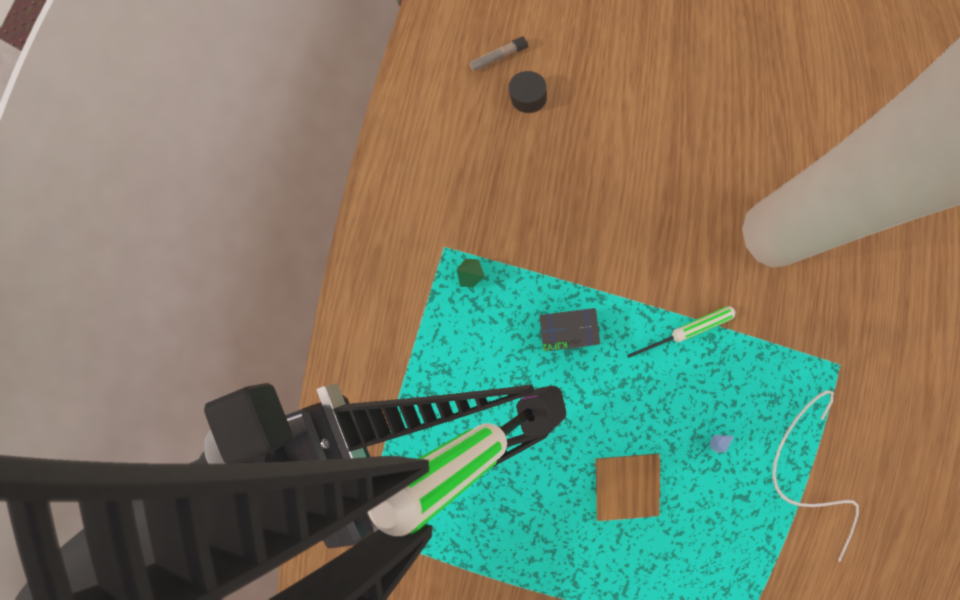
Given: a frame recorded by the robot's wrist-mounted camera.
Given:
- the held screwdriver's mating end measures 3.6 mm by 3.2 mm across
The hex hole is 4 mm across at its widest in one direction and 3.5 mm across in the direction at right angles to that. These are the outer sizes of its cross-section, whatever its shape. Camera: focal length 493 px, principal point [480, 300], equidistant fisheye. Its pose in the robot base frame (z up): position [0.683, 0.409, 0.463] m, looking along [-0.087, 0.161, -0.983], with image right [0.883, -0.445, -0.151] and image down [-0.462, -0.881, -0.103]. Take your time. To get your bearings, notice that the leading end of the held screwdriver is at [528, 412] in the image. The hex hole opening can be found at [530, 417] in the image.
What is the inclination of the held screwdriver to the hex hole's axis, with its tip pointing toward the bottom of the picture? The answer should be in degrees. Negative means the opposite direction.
5.8
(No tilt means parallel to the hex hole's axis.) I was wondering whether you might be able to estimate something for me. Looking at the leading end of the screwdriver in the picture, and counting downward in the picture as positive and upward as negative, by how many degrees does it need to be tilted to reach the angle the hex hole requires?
-5.8°
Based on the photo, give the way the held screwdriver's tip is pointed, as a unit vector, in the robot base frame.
[0.21, -0.03, -0.98]
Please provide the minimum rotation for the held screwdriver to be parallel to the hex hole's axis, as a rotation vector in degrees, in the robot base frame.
[1, -9, 1]
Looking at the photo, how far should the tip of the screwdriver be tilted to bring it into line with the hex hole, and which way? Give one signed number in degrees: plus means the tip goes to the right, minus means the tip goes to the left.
7.0°
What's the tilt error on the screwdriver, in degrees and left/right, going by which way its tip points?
7.0° left
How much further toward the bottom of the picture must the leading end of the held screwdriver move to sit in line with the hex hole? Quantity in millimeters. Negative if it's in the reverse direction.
2
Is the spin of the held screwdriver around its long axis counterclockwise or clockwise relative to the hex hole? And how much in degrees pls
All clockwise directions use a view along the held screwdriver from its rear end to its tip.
Hard to tell from this view: probably between 25.0° clockwise and 4.0° counterclockwise. A closer look or another angle would help.
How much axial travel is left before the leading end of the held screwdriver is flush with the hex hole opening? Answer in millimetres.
0 mm
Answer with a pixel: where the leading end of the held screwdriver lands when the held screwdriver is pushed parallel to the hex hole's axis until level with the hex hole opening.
[529, 412]
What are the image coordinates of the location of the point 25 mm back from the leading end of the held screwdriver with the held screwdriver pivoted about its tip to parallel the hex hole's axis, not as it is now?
[503, 430]
